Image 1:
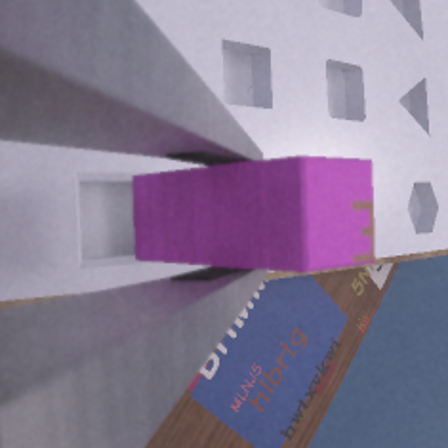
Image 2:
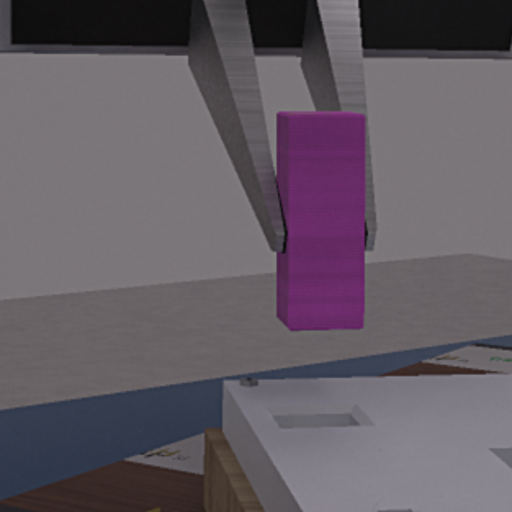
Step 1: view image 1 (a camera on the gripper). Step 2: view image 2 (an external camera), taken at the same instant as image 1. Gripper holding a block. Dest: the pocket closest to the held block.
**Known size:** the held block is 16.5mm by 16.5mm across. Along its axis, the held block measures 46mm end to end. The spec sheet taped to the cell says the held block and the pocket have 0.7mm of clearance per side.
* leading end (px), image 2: (319, 324)
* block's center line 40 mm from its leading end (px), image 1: (312, 213)
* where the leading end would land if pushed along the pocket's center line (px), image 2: (318, 415)
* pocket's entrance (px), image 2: (318, 415)
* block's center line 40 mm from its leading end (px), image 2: (320, 141)
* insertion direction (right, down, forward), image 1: [-0.65, 0.02, 0.76]
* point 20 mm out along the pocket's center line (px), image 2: (319, 326)
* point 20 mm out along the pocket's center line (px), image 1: (167, 216)
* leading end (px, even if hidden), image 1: (166, 216)
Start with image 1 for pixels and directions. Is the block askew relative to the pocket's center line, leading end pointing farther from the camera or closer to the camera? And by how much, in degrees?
farther, 0.4°
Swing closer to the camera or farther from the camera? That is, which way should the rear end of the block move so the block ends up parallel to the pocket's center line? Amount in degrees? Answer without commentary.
farther, 0.4°
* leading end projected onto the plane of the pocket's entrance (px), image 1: (116, 218)
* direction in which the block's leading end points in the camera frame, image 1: [-0.65, 0.01, 0.76]
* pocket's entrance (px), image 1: (118, 218)
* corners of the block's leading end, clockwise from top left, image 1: (133, 178), (196, 178), (198, 252), (136, 257)
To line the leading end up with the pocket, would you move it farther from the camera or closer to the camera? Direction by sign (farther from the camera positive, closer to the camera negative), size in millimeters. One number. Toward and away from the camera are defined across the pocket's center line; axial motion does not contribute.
0
